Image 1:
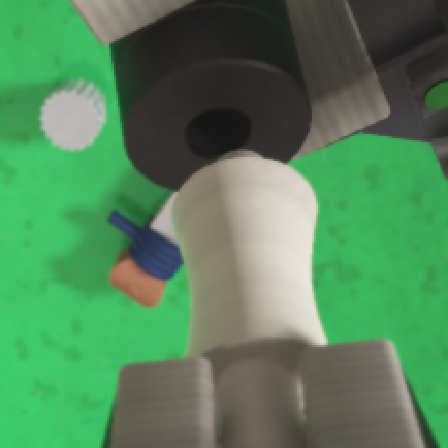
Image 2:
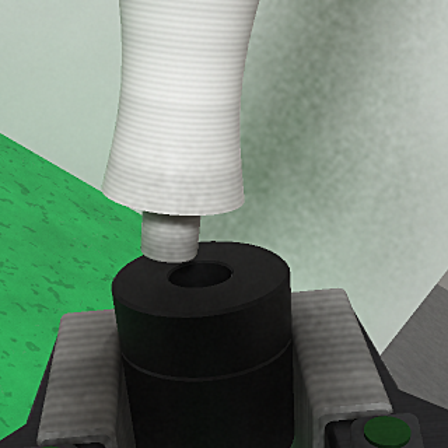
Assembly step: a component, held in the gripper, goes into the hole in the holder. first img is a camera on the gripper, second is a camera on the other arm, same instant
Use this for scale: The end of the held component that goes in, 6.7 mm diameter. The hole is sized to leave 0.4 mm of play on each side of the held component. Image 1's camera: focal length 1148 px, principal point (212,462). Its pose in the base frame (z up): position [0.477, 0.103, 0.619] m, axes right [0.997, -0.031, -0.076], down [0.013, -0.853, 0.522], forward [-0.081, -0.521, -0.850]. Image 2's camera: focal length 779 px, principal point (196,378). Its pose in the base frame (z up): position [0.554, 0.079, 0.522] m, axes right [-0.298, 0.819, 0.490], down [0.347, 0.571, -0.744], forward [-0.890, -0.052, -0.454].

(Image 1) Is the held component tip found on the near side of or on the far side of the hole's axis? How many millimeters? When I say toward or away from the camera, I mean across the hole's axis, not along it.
Far side, 3.1 mm
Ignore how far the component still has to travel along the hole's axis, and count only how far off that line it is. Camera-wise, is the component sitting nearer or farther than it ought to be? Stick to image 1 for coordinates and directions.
farther
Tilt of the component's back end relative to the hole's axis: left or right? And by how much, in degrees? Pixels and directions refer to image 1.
Left, 4°
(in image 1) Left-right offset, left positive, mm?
-1.6 mm
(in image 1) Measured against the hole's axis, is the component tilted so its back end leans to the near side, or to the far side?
Near side
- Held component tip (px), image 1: (240,172)
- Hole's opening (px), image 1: (218,134)
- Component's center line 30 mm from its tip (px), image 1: (257,375)
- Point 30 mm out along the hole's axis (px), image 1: (260,358)
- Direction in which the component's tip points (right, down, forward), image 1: [-0.04, -0.82, 0.57]
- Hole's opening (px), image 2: (199,273)
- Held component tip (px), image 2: (168,252)
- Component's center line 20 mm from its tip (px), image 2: (182,71)
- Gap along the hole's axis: 3.3 mm
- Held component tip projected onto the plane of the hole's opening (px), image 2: (171,278)
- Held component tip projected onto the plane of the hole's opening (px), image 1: (235,149)
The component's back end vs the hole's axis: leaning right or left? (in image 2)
Right
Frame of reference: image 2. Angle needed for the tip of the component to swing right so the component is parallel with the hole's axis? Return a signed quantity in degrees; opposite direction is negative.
10
